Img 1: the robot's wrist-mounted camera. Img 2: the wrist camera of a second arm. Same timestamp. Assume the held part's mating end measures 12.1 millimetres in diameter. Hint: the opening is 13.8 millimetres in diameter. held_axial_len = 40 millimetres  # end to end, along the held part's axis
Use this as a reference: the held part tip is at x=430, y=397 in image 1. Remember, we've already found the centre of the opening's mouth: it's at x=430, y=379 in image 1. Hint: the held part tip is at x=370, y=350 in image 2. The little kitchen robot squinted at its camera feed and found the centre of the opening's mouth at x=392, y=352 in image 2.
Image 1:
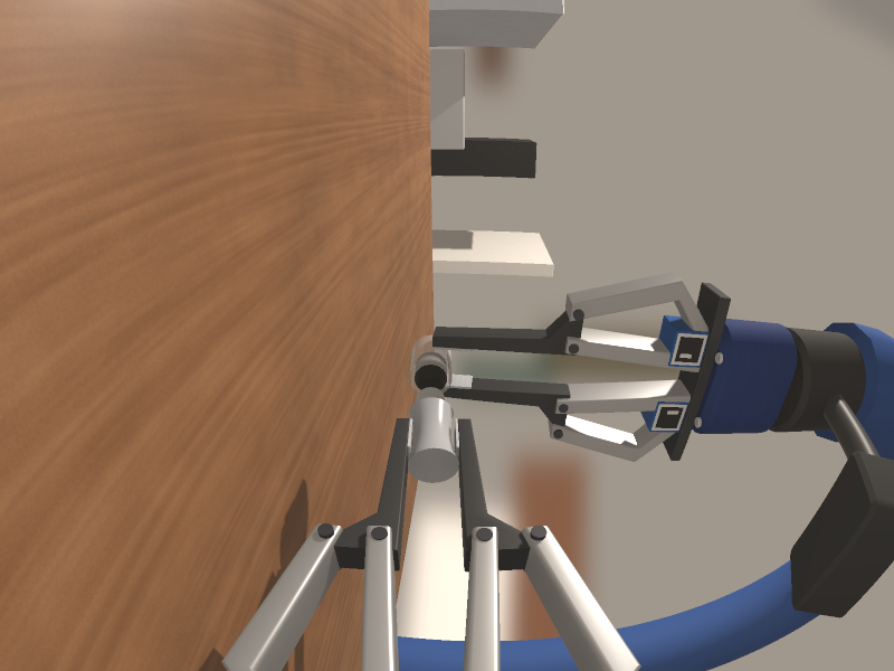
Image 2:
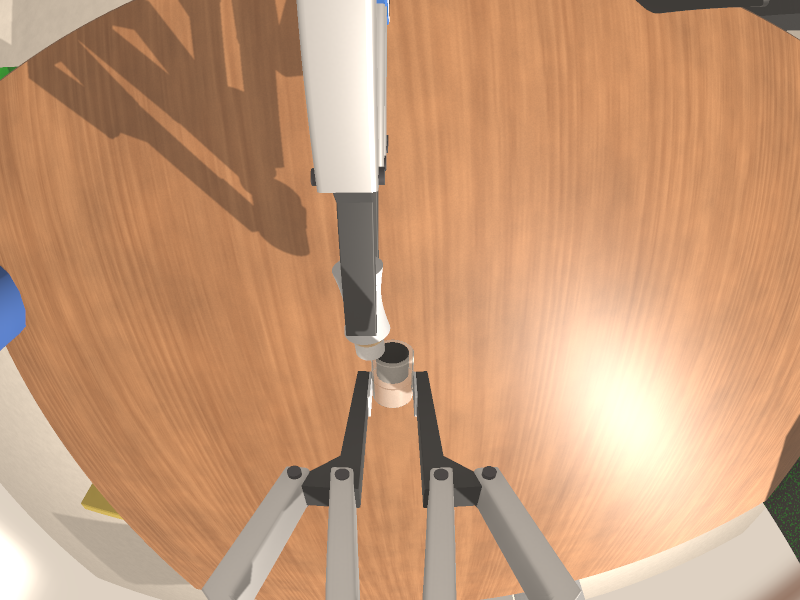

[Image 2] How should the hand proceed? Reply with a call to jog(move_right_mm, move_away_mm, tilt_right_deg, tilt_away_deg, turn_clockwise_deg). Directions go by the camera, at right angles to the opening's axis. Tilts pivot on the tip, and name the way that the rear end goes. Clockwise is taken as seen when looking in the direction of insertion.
jog(9.0, -0.6, 5, 2, 0)
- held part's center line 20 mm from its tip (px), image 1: x=431, y=429
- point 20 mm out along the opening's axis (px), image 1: x=429, y=405
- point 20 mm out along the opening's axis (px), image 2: x=392, y=312
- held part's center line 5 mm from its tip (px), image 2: x=369, y=341
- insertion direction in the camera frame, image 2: [0.00, 0.85, 0.53]
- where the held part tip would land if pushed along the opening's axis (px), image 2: x=370, y=352
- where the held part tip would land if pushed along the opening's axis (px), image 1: x=430, y=397
